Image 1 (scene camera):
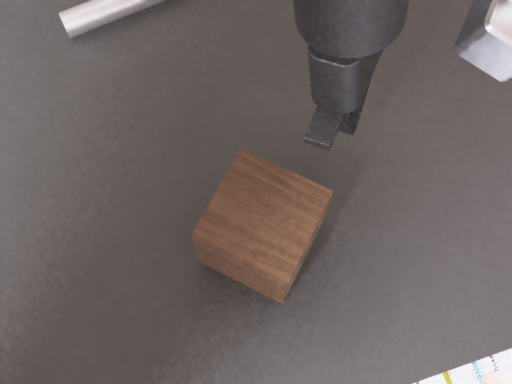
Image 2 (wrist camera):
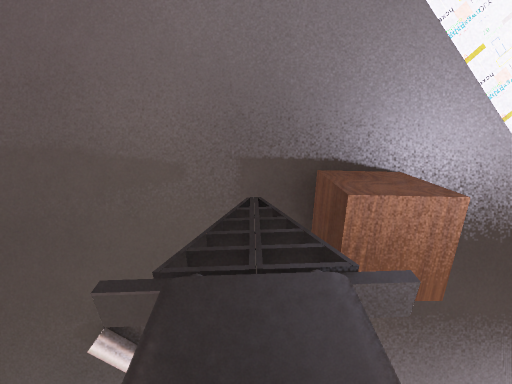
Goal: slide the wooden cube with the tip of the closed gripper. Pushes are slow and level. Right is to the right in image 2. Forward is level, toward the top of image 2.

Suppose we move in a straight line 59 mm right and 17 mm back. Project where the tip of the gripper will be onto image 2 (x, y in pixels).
[359, 234]

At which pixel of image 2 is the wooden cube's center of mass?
[372, 227]

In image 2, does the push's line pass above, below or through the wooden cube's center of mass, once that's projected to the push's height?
Through it

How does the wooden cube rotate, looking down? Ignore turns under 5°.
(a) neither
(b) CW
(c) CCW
a
